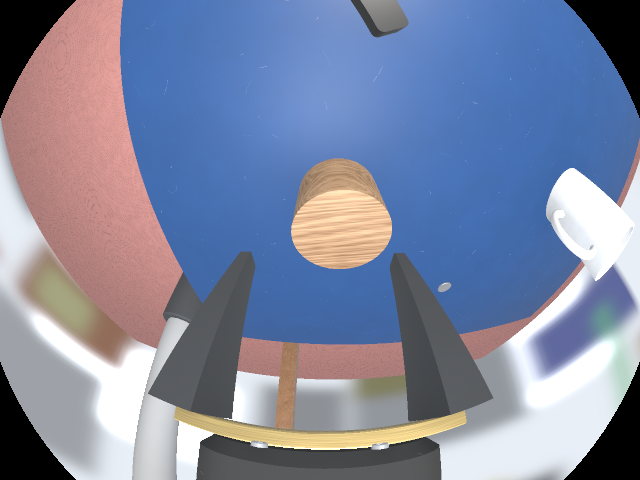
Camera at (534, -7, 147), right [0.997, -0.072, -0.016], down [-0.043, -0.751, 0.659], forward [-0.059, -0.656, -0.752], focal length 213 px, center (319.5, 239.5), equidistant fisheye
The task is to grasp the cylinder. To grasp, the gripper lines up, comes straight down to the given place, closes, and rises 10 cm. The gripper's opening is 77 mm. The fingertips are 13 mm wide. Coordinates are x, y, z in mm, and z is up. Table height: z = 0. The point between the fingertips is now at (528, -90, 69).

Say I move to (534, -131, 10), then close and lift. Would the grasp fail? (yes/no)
yes

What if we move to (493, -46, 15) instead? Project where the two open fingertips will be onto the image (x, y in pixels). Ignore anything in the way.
(213, 158) and (324, 152)

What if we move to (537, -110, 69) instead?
(276, 281) and (400, 281)

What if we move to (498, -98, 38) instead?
(228, 236) and (336, 237)

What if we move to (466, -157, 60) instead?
(214, 304) and (299, 311)

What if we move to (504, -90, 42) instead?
(231, 230) and (346, 231)

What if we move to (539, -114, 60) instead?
(282, 274) and (398, 274)

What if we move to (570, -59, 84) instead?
(328, 227) and (488, 231)
